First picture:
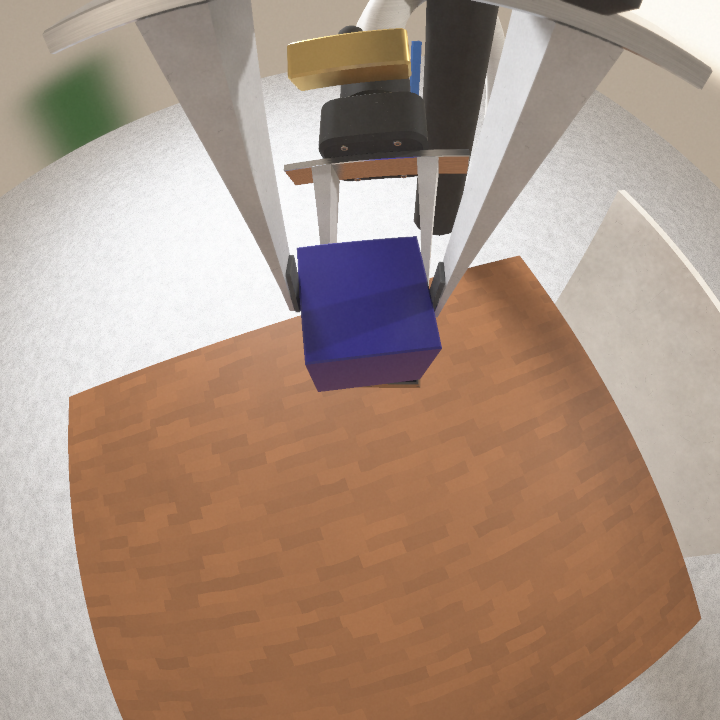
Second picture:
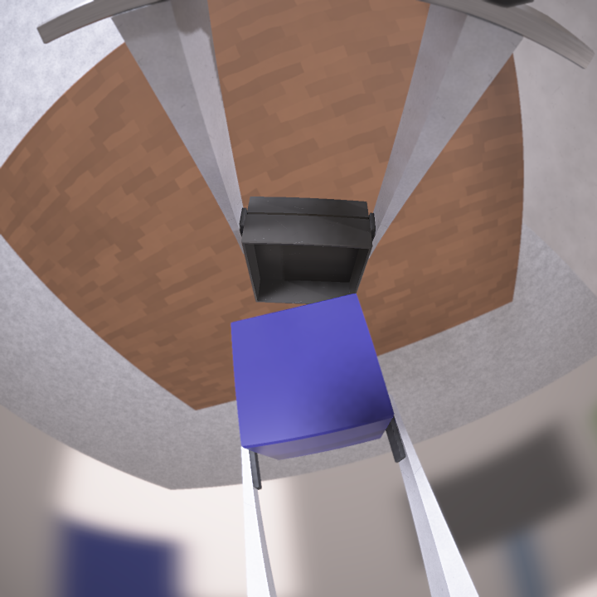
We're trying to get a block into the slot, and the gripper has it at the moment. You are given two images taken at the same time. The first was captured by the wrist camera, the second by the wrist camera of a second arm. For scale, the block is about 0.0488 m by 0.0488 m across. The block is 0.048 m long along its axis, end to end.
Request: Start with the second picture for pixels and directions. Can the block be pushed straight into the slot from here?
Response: No. Tilt the block's back end 12° left and 8° to the far side, pivoting on its leading end. Turn it 10° clockwise, as seen from its back end. Move the block 5.8 mm to the near side. Then slide it straight in.

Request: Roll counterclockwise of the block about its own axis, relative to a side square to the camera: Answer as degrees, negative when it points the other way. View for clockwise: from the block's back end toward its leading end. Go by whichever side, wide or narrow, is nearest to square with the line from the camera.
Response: +4

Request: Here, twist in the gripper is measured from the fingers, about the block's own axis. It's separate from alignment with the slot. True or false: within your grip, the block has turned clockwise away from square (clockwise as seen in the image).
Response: False

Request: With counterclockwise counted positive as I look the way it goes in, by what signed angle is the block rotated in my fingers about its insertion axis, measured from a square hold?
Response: 10°
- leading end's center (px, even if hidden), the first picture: (362, 337)
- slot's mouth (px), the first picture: (372, 337)
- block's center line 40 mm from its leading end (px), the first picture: (364, 302)
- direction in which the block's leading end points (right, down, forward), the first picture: [-0.03, 0.29, 0.96]
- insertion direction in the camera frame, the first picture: [0.18, 0.16, 0.97]
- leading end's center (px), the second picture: (302, 336)
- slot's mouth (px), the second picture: (305, 278)
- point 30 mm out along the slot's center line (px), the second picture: (303, 340)
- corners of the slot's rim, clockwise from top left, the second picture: (244, 243), (369, 249), (350, 305), (257, 301)
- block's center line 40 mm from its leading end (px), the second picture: (320, 424)
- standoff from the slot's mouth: 26.1 mm
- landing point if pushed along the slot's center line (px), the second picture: (304, 285)
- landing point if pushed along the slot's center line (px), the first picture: (371, 347)

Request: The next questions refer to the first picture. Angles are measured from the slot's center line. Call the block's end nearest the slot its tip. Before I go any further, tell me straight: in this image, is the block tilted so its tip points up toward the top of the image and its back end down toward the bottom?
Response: No

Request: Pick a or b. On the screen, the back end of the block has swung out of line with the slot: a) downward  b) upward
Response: b
